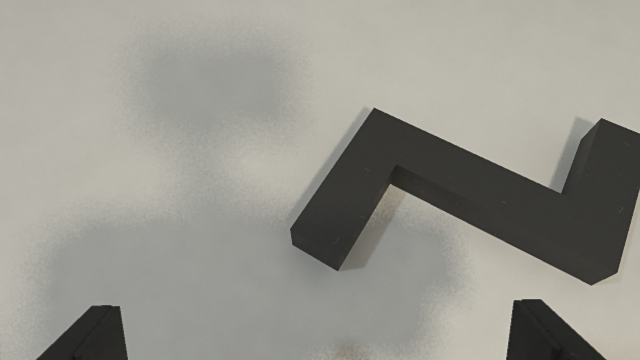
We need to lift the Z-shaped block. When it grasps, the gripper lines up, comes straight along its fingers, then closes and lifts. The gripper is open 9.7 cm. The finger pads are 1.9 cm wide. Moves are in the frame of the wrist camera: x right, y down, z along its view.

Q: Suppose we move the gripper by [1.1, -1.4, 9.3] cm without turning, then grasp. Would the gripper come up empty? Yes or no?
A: Yes

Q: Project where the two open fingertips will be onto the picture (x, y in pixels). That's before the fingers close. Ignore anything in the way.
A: [238, 233] and [443, 231]

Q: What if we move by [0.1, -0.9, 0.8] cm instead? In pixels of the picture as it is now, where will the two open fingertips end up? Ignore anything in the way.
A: [144, 292] and [500, 287]

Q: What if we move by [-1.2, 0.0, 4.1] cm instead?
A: [144, 293] and [421, 289]

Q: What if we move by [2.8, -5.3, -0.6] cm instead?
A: [229, 126] and [634, 121]

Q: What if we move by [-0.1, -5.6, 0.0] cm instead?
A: [123, 115] and [506, 111]

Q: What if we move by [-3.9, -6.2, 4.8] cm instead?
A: [79, 119] and [343, 117]
